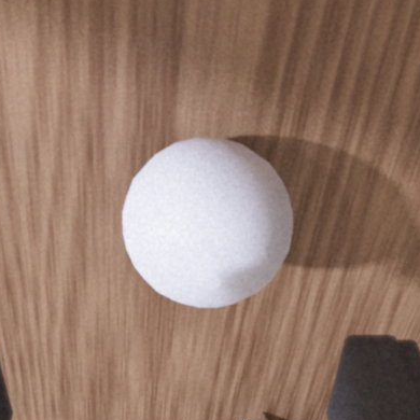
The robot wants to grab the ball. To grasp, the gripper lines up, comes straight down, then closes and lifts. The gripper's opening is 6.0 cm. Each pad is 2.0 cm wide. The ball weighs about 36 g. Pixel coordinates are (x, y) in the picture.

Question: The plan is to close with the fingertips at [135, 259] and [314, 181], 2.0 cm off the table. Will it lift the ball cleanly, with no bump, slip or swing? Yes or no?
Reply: Yes
